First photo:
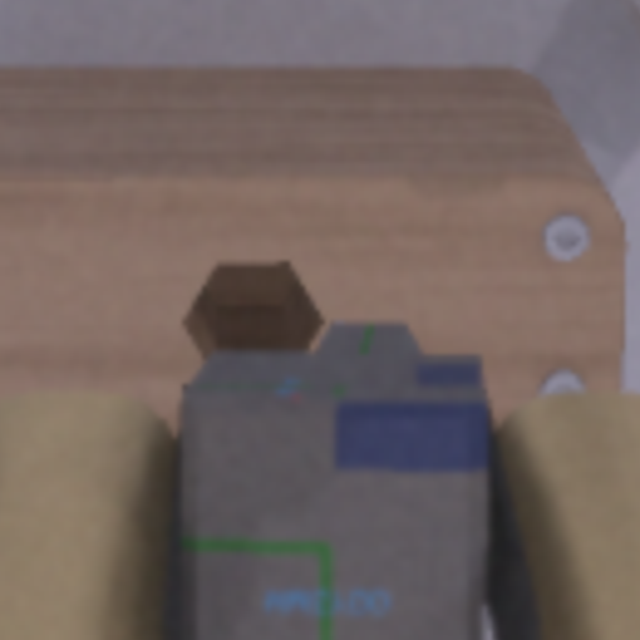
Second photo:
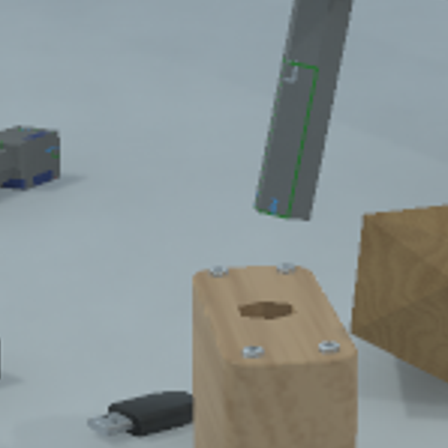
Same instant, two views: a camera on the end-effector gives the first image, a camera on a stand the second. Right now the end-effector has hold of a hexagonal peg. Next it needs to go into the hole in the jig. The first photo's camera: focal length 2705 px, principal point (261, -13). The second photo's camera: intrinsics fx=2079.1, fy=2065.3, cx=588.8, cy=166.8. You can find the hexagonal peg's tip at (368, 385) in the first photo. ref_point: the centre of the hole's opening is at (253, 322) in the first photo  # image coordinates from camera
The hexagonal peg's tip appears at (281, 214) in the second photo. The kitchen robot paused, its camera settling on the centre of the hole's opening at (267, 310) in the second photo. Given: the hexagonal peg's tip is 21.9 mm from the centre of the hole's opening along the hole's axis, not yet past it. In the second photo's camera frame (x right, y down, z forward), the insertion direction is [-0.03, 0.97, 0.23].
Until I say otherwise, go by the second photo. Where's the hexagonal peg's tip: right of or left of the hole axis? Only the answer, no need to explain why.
right
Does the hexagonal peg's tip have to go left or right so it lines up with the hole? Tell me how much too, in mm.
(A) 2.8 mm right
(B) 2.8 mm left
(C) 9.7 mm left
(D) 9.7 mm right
B
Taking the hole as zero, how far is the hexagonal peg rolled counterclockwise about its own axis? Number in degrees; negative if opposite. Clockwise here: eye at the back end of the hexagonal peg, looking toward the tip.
0
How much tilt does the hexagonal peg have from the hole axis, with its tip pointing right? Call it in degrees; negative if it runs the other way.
-11
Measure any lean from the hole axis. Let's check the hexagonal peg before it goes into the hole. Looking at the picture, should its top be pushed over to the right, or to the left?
Left
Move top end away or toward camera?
toward
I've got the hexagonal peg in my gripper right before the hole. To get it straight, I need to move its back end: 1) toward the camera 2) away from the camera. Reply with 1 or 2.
1
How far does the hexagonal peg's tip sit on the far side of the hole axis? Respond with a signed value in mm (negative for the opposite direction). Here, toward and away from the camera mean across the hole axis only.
-8.4
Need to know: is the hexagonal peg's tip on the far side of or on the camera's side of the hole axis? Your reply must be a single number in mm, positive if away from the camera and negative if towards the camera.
-8.4
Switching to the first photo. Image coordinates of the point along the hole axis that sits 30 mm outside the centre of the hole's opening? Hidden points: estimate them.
(260, 440)
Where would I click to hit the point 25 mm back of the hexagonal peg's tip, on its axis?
(359, 429)
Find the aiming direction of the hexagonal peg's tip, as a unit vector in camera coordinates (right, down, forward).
[0.07, 0.02, 1.00]
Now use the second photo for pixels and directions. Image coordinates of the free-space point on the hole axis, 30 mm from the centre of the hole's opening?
(266, 163)
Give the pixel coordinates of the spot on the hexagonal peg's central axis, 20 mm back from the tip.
(301, 112)
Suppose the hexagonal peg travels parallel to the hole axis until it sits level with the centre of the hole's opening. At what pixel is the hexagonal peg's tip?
(281, 322)
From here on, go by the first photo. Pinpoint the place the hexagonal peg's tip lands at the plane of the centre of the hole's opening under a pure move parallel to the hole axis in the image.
(353, 304)
